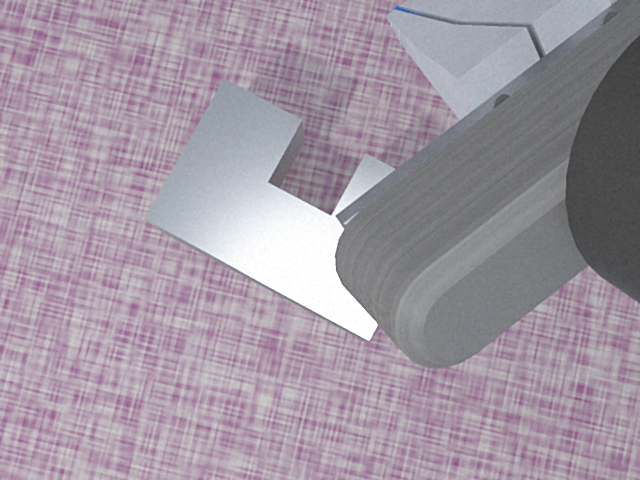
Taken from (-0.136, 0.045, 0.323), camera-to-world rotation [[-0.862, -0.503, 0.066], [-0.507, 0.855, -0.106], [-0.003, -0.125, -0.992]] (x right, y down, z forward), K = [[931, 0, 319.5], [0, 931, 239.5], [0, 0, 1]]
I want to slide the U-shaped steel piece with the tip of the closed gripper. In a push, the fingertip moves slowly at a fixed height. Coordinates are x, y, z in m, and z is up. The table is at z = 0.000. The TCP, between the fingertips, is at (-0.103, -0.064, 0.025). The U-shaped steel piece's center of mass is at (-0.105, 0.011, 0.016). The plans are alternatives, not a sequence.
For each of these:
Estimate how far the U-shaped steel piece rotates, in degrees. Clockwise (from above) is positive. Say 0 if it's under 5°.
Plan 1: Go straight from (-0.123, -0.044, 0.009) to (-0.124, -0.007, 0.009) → 26
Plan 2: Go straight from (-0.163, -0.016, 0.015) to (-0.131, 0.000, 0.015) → 0
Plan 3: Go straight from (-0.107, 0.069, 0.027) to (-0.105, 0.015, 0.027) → 0
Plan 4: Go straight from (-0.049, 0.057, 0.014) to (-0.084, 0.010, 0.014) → 17
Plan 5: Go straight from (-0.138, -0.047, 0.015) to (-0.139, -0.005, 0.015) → 20
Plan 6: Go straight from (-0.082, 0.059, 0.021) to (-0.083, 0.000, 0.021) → 32
